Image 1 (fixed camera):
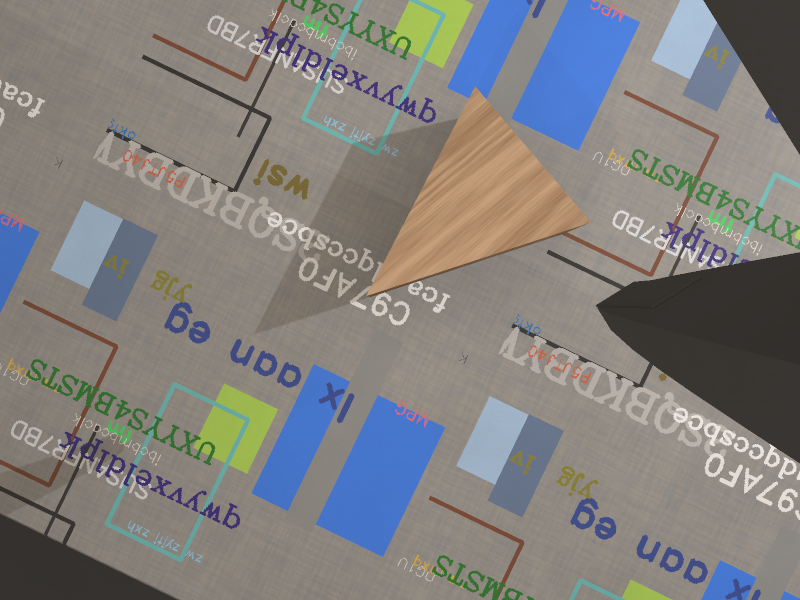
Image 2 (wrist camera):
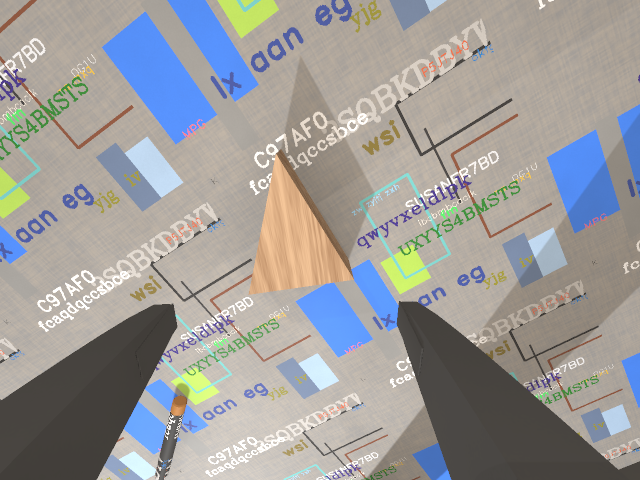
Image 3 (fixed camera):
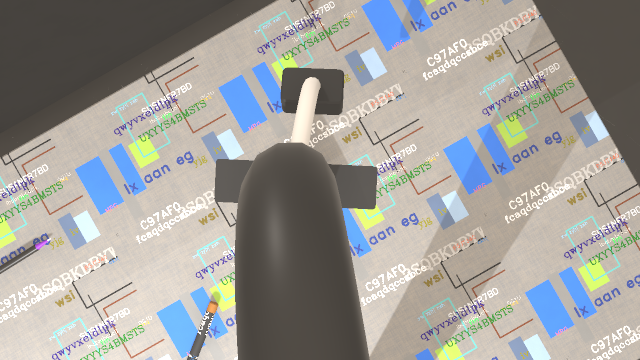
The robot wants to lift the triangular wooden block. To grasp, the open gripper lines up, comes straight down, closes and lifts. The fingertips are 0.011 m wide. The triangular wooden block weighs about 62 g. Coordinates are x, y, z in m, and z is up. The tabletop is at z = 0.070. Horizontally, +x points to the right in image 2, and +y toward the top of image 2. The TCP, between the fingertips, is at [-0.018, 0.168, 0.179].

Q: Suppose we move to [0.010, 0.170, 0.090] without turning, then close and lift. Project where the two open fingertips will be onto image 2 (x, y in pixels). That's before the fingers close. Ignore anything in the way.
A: [269, 237] and [404, 236]

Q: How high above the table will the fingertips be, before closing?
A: 0.020 m

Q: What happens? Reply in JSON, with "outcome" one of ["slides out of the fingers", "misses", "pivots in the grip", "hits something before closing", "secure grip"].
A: {"outcome": "hits something before closing"}
